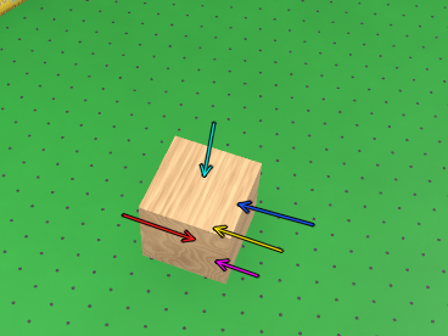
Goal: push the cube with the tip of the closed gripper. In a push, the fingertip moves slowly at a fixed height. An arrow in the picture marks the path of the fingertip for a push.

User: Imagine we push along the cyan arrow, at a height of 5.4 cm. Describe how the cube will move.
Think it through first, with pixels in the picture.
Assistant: The push goes from (214, 123) to (204, 175).
In the picture, it goes mostly down.
The center of mass is at (200, 210). Projected to the push's height, it's at (201, 190).
The push's line passes through the center of mass.
Pushing down, through the center of mass, slides it with almost no turn.
Answer: It slides along with almost no turn.
